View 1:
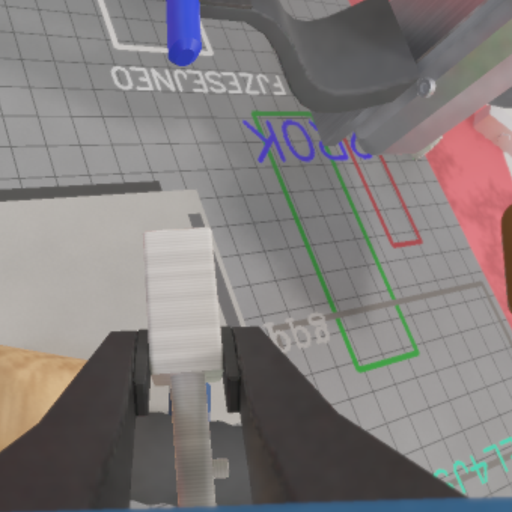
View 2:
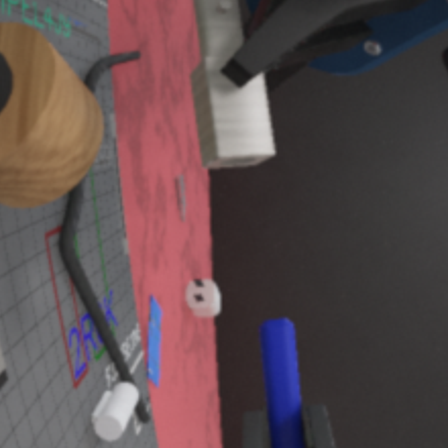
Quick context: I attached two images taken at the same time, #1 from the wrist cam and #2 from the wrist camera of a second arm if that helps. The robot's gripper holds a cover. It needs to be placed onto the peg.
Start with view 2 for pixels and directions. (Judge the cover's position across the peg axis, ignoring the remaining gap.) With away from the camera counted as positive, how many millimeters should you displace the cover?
-0.7 mm

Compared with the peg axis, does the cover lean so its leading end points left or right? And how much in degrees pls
2.2 degrees right

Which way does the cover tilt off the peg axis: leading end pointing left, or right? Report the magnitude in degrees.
2.2 degrees right

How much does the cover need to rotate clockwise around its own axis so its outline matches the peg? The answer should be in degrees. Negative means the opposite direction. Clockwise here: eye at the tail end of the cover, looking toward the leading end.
24.8

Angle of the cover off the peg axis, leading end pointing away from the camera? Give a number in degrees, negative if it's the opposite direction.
3.3

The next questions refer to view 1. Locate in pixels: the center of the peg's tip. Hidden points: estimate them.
(184, 58)

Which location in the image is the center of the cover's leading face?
(177, 243)

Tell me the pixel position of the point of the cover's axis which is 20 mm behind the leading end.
(186, 371)

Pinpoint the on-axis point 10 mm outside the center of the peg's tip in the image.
(186, 106)

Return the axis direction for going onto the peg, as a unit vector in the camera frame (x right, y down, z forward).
[-0.03, -0.93, 0.36]

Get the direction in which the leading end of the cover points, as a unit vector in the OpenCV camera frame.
[-0.07, -0.95, 0.30]

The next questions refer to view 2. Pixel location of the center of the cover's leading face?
(237, 161)

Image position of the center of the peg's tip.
(275, 319)

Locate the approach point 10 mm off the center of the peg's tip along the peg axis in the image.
(270, 269)

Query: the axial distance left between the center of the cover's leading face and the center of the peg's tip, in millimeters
32.7

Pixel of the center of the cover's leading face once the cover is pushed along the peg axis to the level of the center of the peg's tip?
(254, 321)

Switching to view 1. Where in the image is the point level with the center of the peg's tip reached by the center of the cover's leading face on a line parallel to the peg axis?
(171, 73)
